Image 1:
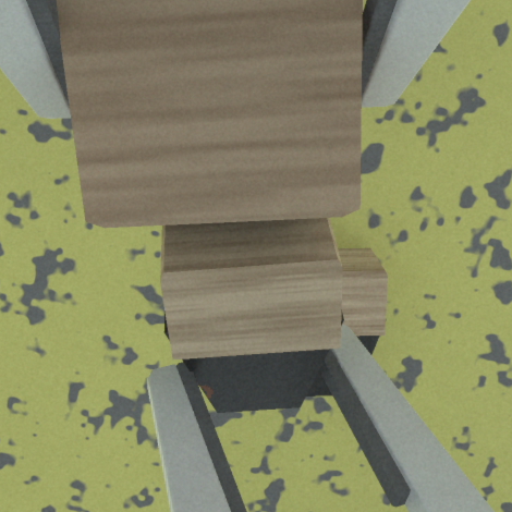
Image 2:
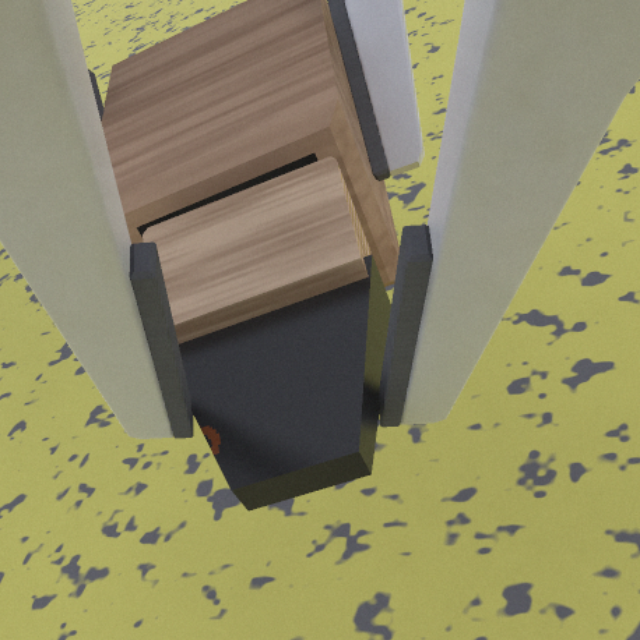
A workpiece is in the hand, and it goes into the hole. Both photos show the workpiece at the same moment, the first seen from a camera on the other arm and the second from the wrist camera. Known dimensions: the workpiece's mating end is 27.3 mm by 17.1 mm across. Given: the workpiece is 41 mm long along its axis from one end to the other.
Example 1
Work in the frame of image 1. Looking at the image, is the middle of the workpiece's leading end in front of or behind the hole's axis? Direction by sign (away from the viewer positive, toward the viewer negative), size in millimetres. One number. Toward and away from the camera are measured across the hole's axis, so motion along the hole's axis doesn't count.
-3.5
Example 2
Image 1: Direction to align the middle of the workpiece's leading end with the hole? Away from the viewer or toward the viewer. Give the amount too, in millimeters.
3.5 mm away
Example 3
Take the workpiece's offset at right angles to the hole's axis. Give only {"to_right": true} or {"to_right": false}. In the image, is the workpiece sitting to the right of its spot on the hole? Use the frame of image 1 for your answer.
{"to_right": true}
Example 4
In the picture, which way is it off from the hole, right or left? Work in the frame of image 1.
right
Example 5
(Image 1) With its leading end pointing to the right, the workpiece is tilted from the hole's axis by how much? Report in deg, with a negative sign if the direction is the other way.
-1
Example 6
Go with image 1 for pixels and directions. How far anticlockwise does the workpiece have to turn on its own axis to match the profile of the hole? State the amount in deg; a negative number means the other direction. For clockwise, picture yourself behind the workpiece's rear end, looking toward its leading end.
2
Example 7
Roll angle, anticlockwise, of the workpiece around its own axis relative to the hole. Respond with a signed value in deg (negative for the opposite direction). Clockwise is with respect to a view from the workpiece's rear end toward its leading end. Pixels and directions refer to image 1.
-2
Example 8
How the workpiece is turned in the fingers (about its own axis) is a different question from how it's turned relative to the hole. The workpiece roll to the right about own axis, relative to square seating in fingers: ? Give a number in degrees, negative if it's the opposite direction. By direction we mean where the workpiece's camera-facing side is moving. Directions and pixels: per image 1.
-18
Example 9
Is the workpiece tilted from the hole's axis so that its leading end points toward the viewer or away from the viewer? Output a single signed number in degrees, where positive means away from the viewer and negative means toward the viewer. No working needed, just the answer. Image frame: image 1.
-13
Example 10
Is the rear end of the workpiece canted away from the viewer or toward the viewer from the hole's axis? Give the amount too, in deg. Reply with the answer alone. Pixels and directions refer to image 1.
13° away
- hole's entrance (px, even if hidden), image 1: x=225, y=192
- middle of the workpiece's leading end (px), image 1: x=246, y=231
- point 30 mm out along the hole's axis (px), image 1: x=235, y=350
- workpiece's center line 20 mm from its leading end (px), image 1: x=252, y=320
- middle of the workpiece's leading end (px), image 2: x=258, y=234
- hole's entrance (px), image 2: x=247, y=240
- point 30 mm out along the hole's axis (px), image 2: x=251, y=372
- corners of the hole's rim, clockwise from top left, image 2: x=136, y=227, x=314, y=152, x=356, y=253, x=190, y=317
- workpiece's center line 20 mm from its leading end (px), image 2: x=277, y=345
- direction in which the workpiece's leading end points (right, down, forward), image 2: [-0.12, -0.85, 0.51]
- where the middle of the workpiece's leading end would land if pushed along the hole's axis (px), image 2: x=257, y=214
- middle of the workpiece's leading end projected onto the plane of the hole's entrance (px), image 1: x=244, y=199
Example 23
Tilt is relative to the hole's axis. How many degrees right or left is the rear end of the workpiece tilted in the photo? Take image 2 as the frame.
6° right.
